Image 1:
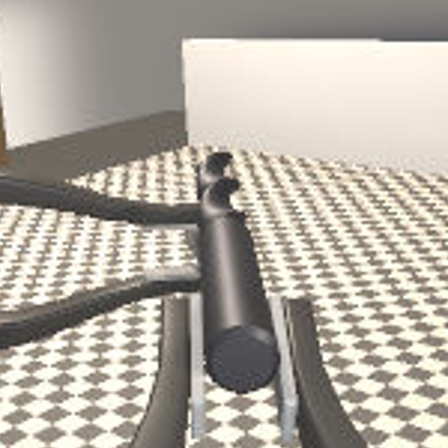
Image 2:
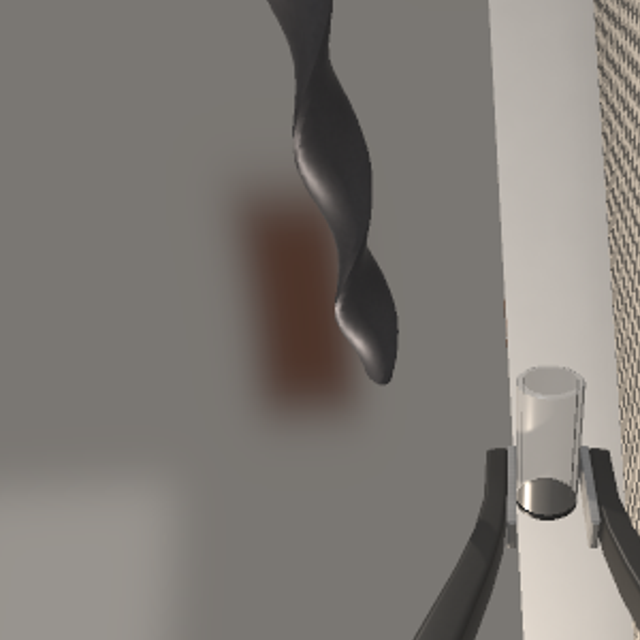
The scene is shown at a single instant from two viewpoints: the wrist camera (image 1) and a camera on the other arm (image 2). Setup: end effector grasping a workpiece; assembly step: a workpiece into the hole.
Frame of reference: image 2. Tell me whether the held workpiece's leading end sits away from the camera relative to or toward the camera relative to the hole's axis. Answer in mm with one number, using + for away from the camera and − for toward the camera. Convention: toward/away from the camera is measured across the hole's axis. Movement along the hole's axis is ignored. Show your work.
Image 2: leading end at (377, 368), hole at (550, 380)
Image 1: leading end at (214, 164), hole at (231, 270)
Let g be the gap along the axis, d the offset away from image 2's camera, and s the offset to the right in image 2
s ≈ -37.0 mm
In image 2 it looks 1.3 mm out along the axis: 0.88 g + 0.47 d + 0.07 s = 1.3
In image 1 it looks 13.4 mm across the axis (right is positive): 0.89 d - 0.46 s = 13.4
Solving: g = 6.6 mm, d = -4.1 mm
So: -4.1
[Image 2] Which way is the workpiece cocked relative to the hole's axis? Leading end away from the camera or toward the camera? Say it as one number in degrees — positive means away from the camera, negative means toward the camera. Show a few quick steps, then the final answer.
If it were straight, the workpiece would be seen about 63° from end-on
It's seen about 53° from end-on
Its back end leans 63 - 53 = 10° toward the camera, so its leading end points away from the camera
So: 10
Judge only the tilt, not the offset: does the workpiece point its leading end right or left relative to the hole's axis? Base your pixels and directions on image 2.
Right
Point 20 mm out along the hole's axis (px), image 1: (248, 295)
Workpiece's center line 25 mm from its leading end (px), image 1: (217, 186)
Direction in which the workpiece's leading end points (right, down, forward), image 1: [0.04, -0.32, 0.95]
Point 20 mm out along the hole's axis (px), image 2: (553, 294)
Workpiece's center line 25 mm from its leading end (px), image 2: (354, 259)
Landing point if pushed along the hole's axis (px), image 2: (381, 396)
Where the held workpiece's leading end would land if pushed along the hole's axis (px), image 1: (209, 158)
